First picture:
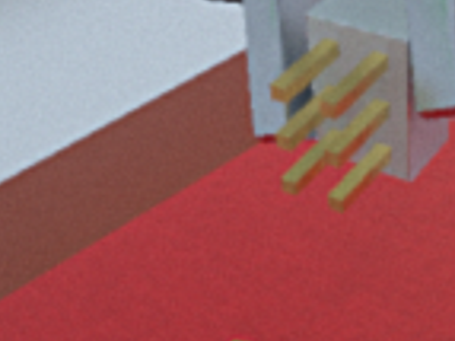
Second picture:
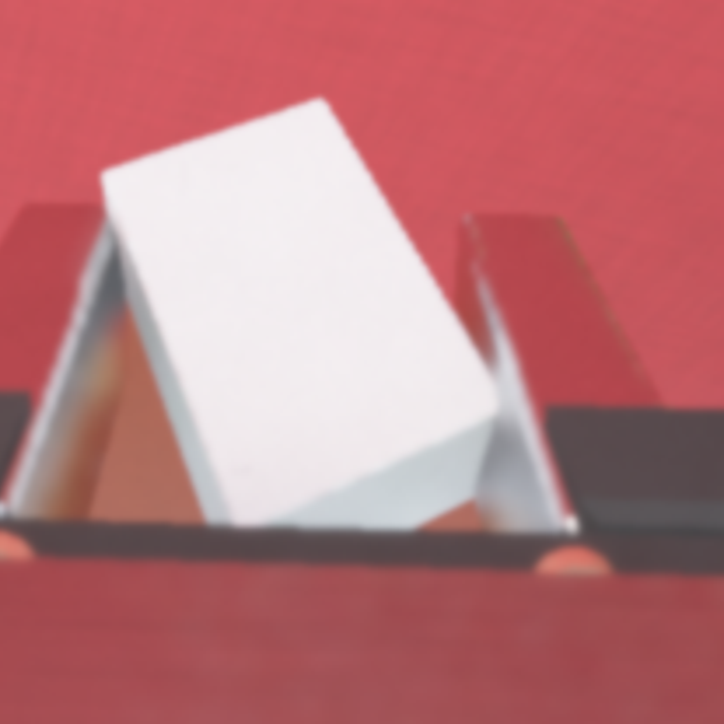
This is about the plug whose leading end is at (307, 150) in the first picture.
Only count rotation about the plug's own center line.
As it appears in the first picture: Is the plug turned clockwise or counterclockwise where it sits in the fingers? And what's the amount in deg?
clockwise, 25.4°
